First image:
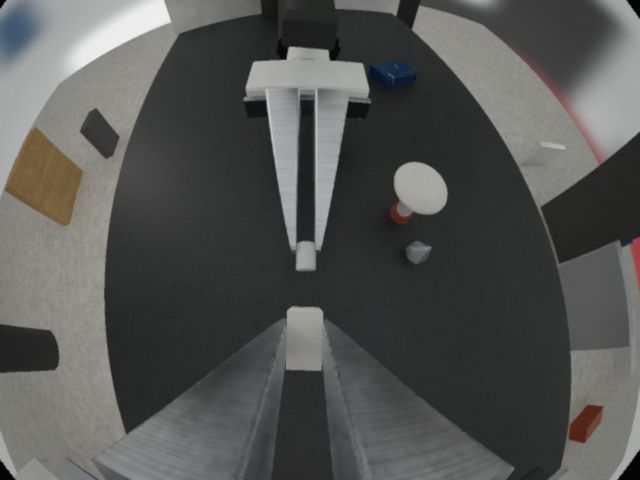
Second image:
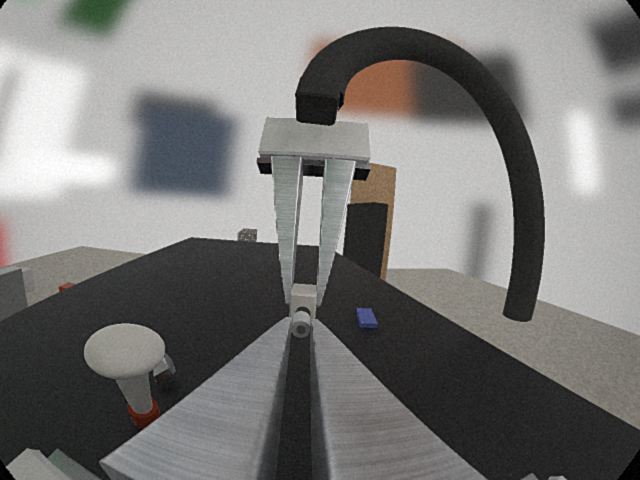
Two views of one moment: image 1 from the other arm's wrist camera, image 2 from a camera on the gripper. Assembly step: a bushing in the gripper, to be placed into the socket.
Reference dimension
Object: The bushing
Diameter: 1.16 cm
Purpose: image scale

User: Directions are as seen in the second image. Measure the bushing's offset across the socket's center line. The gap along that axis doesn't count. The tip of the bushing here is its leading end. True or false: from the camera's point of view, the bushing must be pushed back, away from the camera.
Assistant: True
